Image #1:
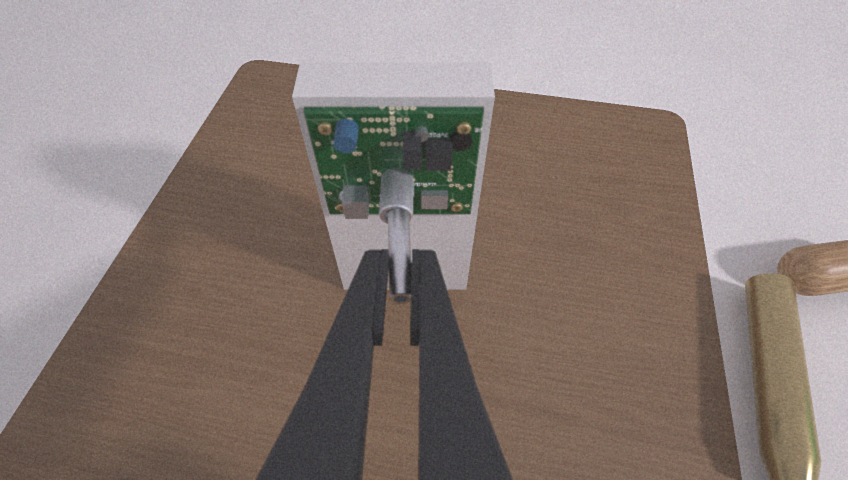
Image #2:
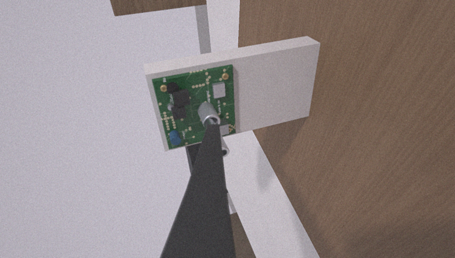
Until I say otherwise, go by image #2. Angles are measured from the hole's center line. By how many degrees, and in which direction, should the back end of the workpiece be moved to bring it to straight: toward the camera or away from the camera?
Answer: 3°, away from the camera
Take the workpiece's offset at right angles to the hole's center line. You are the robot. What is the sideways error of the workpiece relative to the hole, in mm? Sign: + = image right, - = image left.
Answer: -2.0 mm
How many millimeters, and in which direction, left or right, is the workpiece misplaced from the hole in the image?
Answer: 2.0 mm, left
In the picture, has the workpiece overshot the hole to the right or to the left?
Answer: It has overshot to the left.
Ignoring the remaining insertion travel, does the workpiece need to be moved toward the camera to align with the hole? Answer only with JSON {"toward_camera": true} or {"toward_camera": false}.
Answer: {"toward_camera": false}
